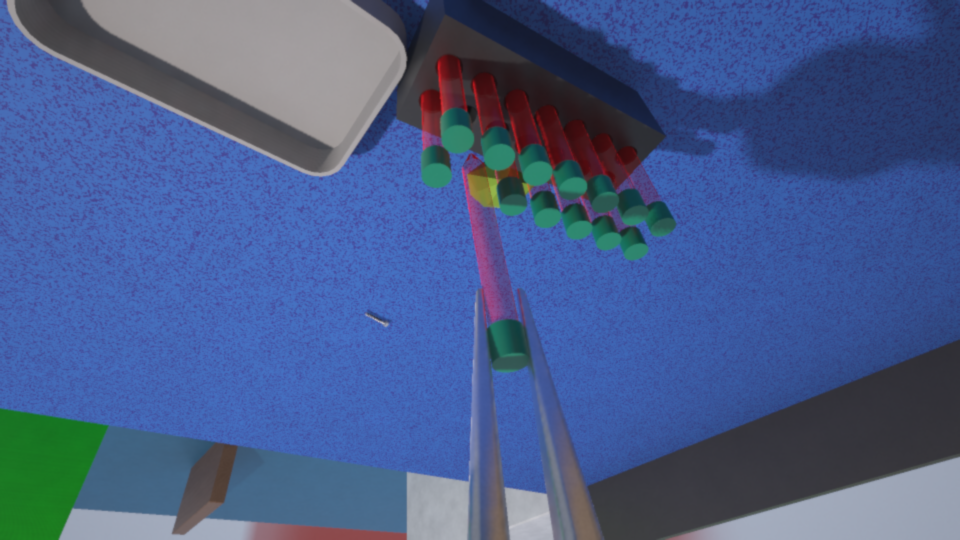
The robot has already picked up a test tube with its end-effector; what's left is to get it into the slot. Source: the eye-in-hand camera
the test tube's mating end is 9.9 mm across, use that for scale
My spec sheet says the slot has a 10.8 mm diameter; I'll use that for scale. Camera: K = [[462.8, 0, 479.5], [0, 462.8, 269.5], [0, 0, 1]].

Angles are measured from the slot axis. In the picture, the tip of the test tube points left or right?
left
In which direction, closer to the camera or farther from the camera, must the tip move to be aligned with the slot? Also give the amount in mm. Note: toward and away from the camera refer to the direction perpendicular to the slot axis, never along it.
0.0 mm
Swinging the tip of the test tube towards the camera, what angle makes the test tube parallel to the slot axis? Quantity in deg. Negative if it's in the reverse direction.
-2.1
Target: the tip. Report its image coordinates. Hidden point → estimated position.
(471,155)
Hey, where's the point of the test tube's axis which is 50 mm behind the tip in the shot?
(487,237)
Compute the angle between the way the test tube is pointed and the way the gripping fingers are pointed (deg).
4.9 deg
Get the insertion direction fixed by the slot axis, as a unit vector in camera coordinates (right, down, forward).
[-0.10, -0.75, 0.65]
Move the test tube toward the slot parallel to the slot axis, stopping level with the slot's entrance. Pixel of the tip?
(465,116)
